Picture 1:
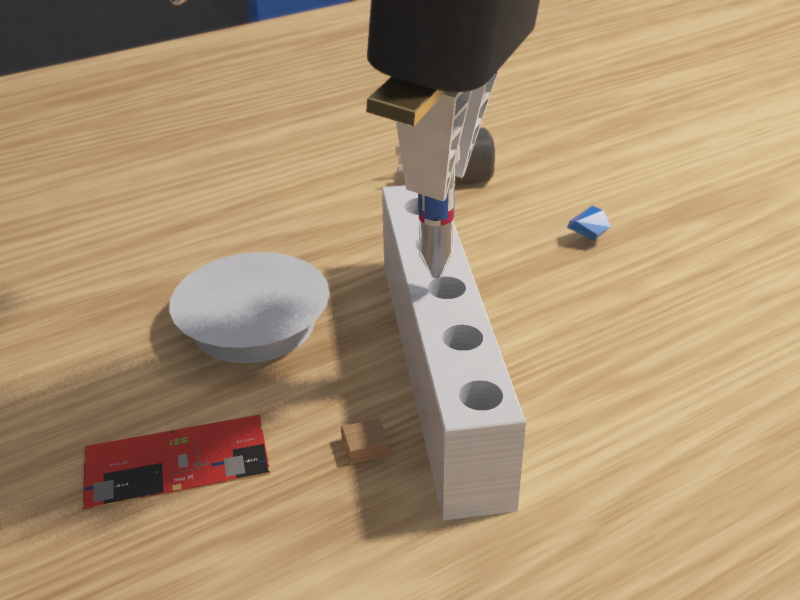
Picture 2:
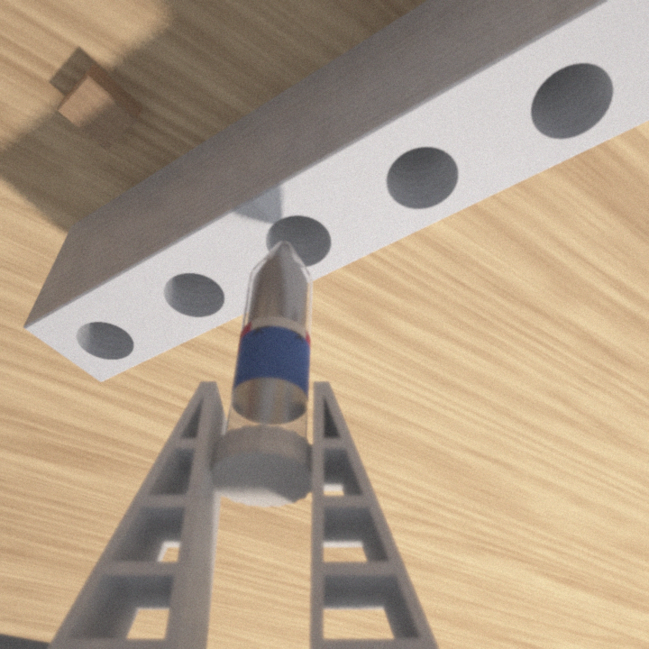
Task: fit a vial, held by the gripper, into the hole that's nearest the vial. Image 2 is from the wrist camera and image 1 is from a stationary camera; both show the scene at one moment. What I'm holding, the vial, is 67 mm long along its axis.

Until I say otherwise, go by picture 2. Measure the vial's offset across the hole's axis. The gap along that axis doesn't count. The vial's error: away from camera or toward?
Toward the camera.

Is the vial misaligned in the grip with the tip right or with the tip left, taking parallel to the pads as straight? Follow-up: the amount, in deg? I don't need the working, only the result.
0.7 degrees right

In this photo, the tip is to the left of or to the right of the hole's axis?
left

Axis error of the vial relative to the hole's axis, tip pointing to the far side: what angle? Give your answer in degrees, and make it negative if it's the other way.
-0.1

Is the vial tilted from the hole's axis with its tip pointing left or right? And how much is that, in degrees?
0.8 degrees right

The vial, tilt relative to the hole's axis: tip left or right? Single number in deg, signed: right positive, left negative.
0.8
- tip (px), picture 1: (436, 277)
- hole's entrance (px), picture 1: (446, 287)
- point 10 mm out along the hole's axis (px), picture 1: (447, 270)
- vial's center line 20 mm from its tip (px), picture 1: (436, 241)
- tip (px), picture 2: (284, 246)
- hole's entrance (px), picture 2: (298, 242)
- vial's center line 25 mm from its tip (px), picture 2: (277, 315)
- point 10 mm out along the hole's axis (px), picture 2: (297, 266)
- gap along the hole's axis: 7 mm
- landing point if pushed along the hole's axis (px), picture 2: (285, 230)
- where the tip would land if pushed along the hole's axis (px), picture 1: (435, 289)

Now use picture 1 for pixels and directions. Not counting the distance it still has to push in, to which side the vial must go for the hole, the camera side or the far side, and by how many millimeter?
To the far side, 2 mm.

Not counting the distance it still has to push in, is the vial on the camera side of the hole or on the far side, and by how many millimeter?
On the camera side, 2 mm.

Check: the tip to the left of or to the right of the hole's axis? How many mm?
5 mm left

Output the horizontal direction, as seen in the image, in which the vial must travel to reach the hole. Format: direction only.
right
